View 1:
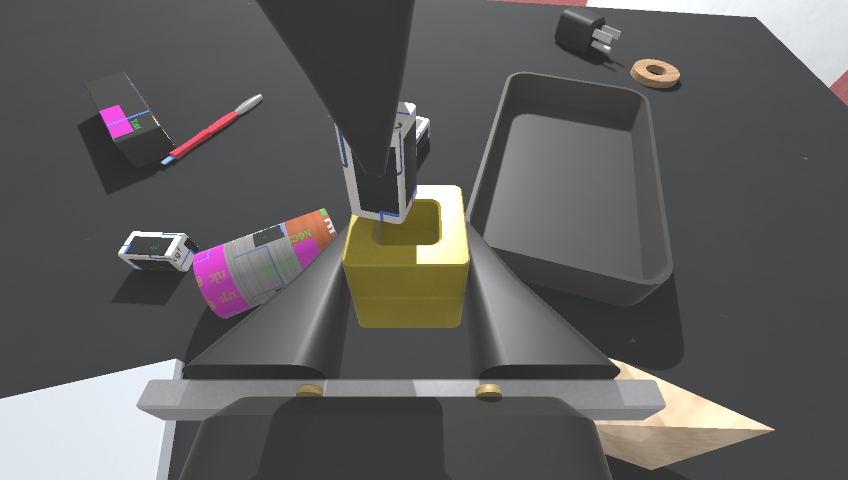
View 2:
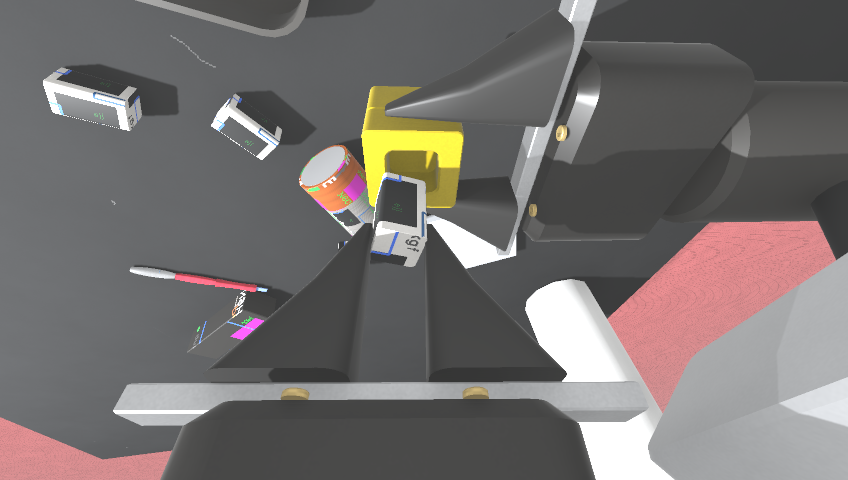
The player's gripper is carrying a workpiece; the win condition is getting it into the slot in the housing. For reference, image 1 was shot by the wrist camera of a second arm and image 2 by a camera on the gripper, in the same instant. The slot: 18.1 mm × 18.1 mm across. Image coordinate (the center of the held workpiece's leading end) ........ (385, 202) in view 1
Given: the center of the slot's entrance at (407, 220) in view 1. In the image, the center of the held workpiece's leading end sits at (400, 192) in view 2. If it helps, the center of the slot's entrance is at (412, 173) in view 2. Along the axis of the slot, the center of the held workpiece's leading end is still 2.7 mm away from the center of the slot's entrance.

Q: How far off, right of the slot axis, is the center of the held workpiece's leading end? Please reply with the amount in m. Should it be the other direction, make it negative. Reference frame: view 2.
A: -0.004

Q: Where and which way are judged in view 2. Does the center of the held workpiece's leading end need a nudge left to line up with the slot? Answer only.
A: no

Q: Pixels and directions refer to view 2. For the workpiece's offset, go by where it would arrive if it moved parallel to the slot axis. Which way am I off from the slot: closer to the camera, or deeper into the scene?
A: Deeper into the scene.

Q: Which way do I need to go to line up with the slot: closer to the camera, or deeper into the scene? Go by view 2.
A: Closer to the camera.

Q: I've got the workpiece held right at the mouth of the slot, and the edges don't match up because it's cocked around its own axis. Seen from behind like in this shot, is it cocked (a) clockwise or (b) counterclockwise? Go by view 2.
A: a

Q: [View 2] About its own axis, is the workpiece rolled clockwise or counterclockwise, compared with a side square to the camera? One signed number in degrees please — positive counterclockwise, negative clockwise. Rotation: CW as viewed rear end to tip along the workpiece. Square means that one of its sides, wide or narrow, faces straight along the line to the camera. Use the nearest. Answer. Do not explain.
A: -12

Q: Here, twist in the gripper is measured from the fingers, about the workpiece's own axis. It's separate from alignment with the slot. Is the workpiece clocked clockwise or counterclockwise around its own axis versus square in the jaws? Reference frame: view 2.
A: clockwise

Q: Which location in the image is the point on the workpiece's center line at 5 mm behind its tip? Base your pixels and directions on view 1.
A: (384, 189)

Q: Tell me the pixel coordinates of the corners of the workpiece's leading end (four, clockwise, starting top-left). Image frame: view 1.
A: (370, 182), (418, 191), (402, 225), (349, 214)

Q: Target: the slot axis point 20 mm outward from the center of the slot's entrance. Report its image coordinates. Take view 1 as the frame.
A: (404, 160)

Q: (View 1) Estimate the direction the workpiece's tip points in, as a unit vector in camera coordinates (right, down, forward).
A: [-0.01, 0.69, 0.72]

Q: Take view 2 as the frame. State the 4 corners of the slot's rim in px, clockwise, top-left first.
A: (385, 151), (440, 152), (436, 193), (388, 193)

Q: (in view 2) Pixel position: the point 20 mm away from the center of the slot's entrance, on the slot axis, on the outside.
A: (412, 212)

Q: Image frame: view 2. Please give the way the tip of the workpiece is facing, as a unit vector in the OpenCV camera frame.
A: [-0.02, -0.74, 0.67]

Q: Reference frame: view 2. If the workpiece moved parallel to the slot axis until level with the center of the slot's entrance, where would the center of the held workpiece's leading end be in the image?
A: (400, 187)

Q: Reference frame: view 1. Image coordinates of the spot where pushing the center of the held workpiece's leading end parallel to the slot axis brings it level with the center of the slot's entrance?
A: (386, 209)
